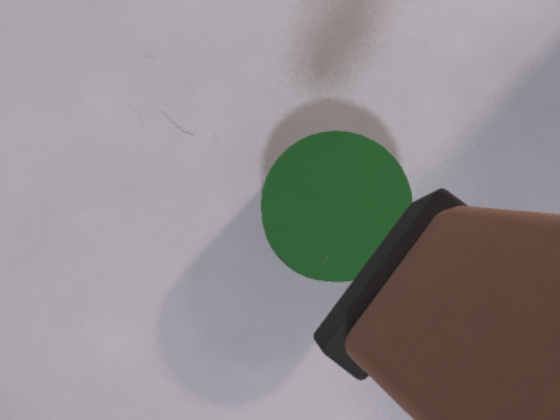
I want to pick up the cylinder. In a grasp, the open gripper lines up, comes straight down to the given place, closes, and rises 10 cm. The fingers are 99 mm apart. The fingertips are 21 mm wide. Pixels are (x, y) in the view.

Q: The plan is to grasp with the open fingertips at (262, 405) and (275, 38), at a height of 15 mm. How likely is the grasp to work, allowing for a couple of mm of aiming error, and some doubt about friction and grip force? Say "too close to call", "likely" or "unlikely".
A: too close to call
